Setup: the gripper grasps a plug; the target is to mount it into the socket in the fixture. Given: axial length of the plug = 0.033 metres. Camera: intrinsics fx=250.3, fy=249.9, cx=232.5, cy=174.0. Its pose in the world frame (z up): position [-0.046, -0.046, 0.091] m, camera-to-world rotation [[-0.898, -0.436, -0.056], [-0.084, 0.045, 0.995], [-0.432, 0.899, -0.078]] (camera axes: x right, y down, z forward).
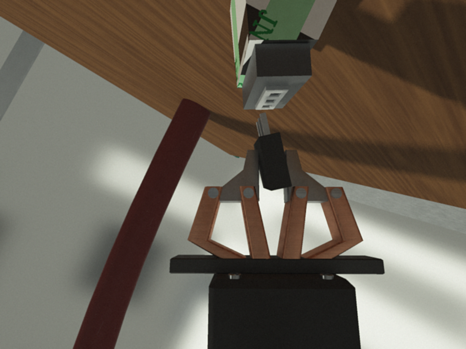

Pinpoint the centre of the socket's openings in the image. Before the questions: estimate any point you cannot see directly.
(270, 101)
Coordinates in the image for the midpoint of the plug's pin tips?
(260, 118)
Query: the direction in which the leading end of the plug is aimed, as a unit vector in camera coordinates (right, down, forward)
[-0.22, -0.98, 0.01]
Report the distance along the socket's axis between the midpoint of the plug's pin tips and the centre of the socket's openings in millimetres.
8 mm
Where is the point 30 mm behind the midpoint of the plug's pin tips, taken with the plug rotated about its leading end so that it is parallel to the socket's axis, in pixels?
(264, 183)
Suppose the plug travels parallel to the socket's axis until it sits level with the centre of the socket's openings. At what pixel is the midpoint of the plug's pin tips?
(259, 101)
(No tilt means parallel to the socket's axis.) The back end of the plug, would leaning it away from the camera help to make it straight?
No
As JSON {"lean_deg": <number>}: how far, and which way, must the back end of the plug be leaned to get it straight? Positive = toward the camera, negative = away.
{"lean_deg": 3}
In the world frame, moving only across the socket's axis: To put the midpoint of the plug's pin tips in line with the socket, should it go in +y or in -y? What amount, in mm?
0 mm
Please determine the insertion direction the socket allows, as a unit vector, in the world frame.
[0.49, 0.00, -0.87]
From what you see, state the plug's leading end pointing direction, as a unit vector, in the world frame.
[0.62, -0.02, -0.78]
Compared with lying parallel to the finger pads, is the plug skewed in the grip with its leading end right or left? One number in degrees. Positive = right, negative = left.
-13
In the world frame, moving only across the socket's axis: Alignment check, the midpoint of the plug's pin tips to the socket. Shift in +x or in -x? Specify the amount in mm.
-x, 5 mm
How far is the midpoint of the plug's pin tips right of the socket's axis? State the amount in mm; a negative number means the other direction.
-5
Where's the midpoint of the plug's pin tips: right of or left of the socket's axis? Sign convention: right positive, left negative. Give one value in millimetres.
-5
